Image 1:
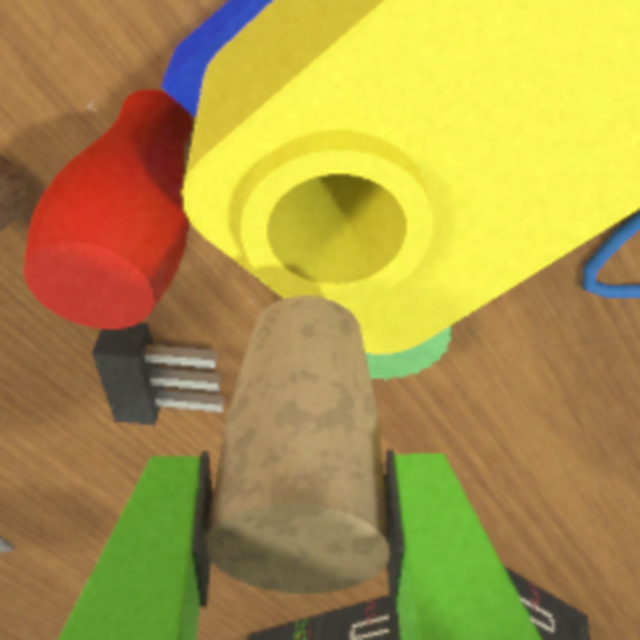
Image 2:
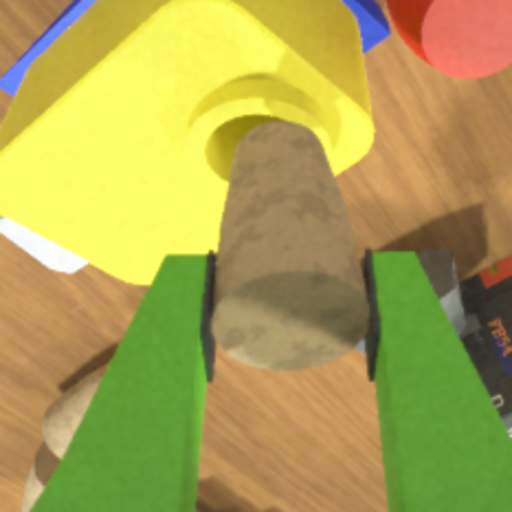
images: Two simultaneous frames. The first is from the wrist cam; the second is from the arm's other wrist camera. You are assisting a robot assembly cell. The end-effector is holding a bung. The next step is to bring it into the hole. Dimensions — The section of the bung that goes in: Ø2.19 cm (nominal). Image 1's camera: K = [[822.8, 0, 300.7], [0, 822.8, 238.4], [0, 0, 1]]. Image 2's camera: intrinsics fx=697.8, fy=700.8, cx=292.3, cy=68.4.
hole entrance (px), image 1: (336, 231)
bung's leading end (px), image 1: (307, 332)
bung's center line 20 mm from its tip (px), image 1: (302, 441)
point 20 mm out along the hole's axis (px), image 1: (342, 318)
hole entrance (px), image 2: (258, 153)
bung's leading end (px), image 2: (280, 156)
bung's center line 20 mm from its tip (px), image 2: (285, 237)
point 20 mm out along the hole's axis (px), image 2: (255, 230)
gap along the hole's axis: 12 mm
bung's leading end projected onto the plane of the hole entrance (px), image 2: (280, 114)
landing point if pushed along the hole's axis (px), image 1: (306, 283)
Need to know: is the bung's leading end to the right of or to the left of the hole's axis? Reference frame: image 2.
right
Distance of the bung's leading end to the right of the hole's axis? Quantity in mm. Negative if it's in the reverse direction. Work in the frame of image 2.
4
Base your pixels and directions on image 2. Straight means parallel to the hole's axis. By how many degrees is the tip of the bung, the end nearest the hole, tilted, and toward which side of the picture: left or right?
3° to the left
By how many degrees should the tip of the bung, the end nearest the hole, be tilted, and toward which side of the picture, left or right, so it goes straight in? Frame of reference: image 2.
3° to the right
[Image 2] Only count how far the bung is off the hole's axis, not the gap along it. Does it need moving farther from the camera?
Yes.
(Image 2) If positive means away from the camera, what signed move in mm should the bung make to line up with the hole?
+11 mm
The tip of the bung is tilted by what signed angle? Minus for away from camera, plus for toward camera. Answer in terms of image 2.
-4°
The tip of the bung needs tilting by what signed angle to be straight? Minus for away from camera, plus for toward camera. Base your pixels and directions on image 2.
+4°
